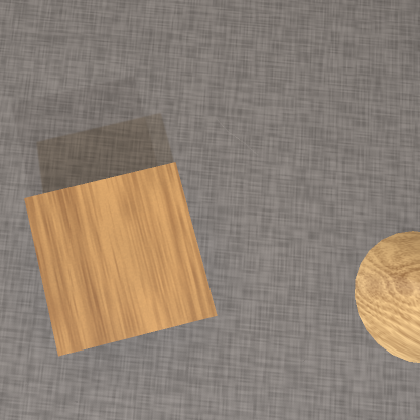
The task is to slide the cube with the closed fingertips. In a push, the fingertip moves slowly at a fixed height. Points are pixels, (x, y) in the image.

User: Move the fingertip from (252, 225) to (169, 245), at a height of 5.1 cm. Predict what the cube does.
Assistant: It slides along with almost no turn.

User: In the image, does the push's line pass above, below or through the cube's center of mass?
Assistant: Through it

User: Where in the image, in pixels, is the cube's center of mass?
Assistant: (119, 260)

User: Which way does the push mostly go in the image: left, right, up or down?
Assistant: left
